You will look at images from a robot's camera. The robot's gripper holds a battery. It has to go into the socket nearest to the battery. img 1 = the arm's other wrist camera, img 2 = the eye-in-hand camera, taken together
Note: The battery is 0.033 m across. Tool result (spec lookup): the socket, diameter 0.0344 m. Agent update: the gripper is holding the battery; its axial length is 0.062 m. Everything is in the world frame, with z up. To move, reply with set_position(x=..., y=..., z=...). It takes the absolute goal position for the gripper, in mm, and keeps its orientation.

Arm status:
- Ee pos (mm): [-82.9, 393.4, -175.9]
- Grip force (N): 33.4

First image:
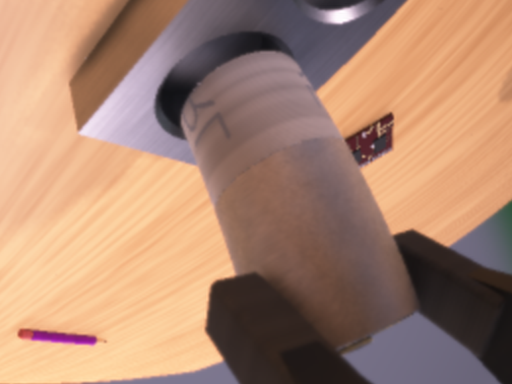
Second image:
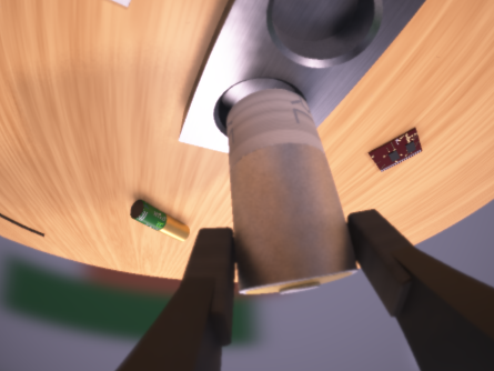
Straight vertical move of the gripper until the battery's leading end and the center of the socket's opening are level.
set_position(x=-82.9, y=393.4, z=-179.1)
